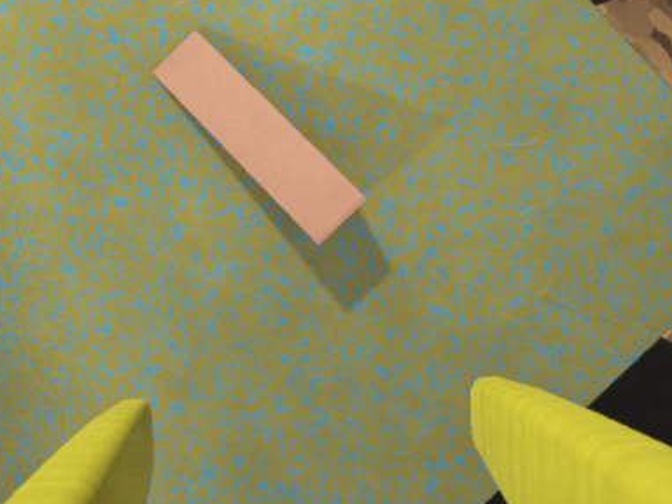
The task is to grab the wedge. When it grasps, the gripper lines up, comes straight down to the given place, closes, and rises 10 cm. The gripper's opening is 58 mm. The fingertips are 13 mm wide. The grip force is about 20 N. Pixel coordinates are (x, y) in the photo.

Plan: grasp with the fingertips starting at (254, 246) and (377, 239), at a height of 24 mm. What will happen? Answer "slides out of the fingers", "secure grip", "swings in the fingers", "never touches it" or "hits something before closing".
slides out of the fingers
